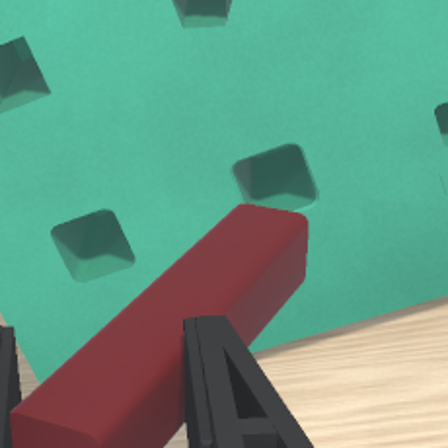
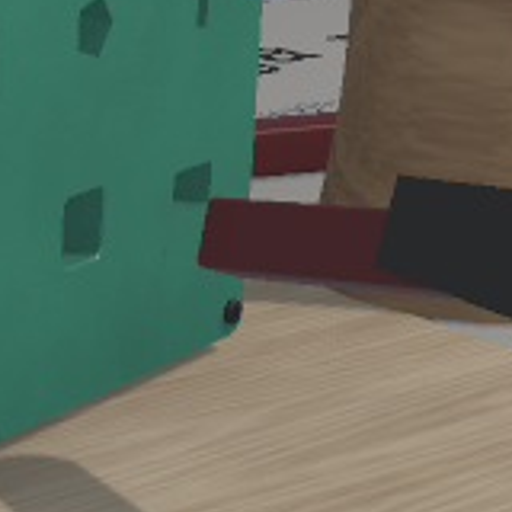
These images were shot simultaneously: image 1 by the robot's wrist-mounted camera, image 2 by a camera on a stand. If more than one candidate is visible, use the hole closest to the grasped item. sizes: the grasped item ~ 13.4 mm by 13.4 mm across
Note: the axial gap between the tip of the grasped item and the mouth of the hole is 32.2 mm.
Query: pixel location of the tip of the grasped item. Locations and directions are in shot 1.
(269, 244)

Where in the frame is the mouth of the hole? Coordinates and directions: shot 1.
(275, 184)

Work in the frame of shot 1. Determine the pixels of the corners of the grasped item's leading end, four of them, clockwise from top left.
(234, 201), (310, 214), (304, 287), (231, 272)

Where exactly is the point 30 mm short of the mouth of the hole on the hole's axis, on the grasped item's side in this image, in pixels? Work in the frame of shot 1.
(279, 260)

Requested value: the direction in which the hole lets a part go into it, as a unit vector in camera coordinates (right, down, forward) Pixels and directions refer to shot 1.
[0.11, -0.54, 0.83]

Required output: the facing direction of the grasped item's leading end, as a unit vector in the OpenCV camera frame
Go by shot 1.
[0.48, -0.44, 0.76]

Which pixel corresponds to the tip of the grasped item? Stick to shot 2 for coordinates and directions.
(229, 238)

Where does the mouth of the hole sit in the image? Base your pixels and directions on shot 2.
(84, 228)

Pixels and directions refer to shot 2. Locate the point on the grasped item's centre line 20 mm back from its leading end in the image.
(300, 243)

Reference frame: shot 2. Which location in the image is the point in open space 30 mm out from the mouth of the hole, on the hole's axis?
(218, 259)

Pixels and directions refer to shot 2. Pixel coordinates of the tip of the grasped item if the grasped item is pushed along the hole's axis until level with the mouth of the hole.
(84, 205)

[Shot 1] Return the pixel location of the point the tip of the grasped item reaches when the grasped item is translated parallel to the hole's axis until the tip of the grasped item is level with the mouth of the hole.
(266, 164)

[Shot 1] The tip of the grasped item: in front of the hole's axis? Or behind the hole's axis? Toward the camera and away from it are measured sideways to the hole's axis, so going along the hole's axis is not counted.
In front

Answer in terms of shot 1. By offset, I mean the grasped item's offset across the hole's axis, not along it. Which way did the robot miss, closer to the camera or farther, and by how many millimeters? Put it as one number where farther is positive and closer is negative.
-4 mm

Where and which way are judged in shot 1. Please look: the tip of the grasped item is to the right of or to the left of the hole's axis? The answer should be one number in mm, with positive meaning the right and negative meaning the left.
-1

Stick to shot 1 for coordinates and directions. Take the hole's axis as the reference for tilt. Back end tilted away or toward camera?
toward

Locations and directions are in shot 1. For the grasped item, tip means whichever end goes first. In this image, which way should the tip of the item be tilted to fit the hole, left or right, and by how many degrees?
Left, 22 degrees

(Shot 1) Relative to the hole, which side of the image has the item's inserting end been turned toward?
Right

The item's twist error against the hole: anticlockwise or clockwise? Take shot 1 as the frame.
The twist error is clockwise.

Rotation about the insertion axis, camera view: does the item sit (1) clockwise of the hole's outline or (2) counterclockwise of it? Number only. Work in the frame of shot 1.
1

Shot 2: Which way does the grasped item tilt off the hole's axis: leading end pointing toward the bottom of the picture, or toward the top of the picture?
Down

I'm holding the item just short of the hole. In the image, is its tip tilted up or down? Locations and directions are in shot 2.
Down
